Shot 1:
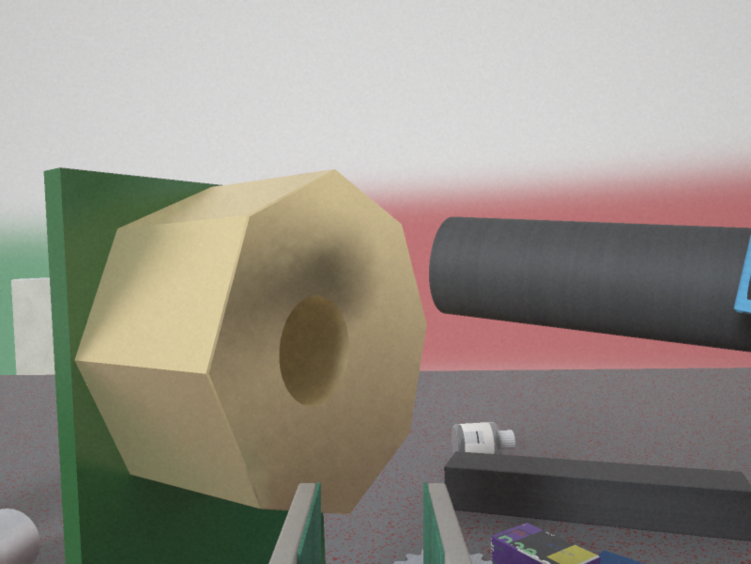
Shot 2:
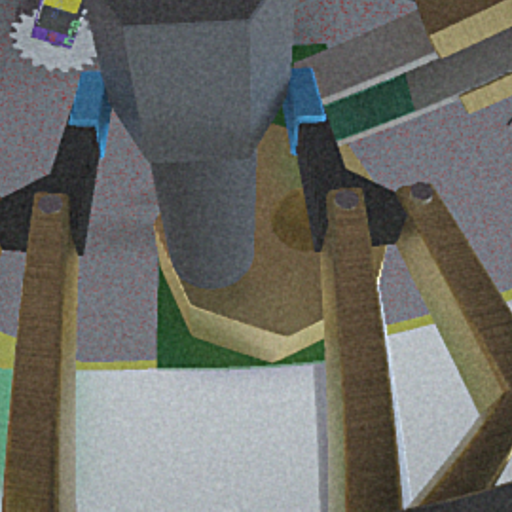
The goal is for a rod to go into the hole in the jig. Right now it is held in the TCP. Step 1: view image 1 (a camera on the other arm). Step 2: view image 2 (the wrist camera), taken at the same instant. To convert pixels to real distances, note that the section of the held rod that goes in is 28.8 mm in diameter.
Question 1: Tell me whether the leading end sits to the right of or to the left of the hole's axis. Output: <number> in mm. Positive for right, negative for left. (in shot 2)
-31.5
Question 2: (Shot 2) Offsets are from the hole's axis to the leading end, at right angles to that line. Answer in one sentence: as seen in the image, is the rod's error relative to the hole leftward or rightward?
Its error is leftward.
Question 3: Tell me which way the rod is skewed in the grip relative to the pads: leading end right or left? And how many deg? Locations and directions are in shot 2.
Right, 3°
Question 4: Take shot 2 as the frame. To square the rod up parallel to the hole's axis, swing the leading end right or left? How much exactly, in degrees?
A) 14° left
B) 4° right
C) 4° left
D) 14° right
C
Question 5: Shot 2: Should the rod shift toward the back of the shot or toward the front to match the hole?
Toward the back
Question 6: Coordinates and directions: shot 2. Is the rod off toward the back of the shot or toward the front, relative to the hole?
Toward the front
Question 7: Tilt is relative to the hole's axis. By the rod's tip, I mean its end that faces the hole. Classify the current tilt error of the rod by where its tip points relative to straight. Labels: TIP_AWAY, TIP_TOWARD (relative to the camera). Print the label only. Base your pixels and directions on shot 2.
TIP_TOWARD
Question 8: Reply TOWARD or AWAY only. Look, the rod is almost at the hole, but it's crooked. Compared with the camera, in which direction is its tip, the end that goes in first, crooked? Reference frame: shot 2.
TOWARD
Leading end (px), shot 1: [450, 265]
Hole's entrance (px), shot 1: [316, 350]
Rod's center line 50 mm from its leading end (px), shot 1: [630, 280]
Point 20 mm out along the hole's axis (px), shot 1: [379, 354]
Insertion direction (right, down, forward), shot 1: [-0.83, 0.02, 0.55]
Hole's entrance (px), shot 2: [306, 218]
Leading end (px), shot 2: [211, 252]
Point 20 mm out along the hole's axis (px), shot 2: [314, 196]
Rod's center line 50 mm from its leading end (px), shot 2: [204, 171]
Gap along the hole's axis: 20.8 mm
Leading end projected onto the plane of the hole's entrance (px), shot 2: [211, 271]
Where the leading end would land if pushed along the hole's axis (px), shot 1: [390, 267]
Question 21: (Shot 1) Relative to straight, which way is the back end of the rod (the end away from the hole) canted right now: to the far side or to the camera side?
Far side
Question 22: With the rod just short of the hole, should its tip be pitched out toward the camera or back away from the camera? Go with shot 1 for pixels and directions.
Back away from the camera
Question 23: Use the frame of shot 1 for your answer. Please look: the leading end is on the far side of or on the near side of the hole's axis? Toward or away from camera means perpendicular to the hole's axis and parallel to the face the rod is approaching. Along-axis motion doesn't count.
Far side
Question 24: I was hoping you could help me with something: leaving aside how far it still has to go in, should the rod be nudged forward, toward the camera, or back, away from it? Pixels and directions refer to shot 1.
forward
